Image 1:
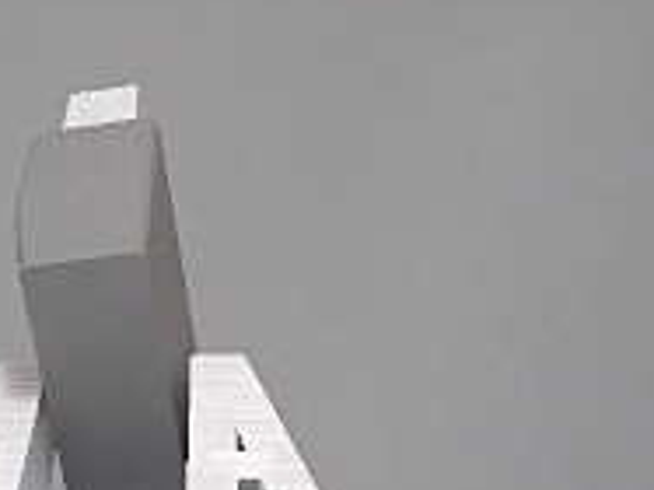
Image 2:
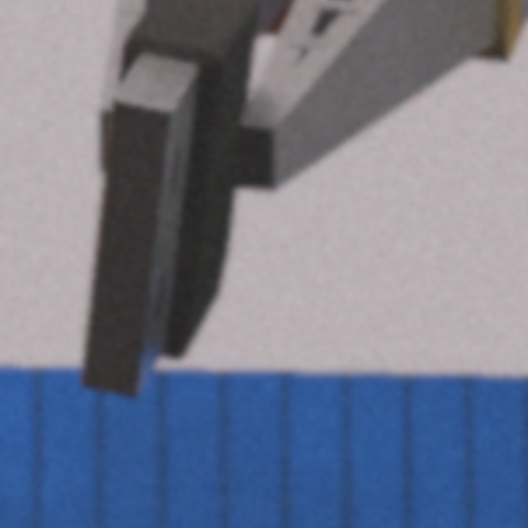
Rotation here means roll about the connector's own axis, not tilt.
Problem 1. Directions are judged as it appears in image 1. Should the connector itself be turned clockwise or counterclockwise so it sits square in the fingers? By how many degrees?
6° clockwise
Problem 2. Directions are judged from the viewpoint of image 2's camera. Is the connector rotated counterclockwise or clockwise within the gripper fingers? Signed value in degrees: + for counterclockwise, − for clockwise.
-6
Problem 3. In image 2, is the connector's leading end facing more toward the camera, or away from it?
toward
